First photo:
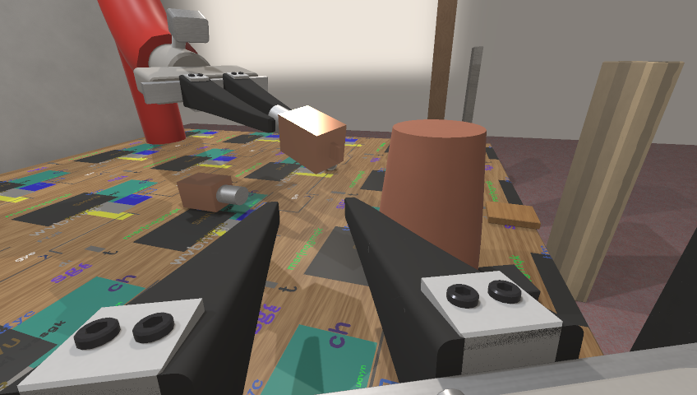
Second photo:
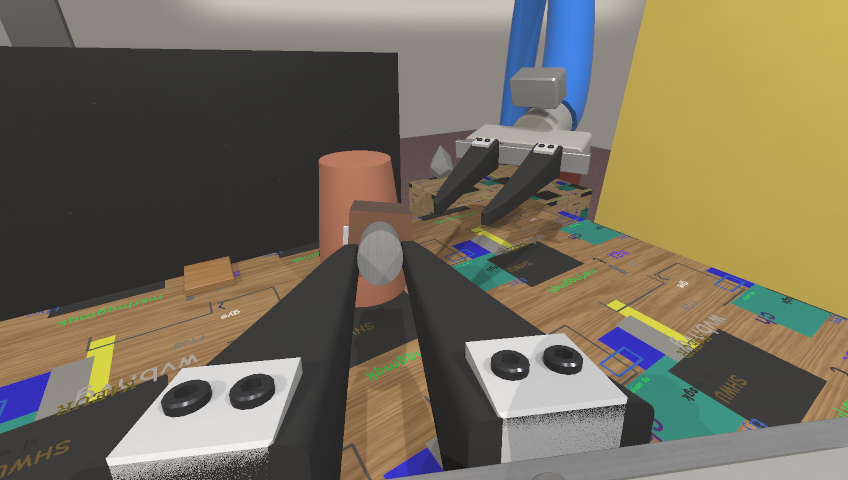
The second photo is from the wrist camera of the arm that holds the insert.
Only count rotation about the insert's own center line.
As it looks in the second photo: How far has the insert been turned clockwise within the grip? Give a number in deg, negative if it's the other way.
6

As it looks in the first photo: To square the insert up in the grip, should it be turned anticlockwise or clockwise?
clockwise
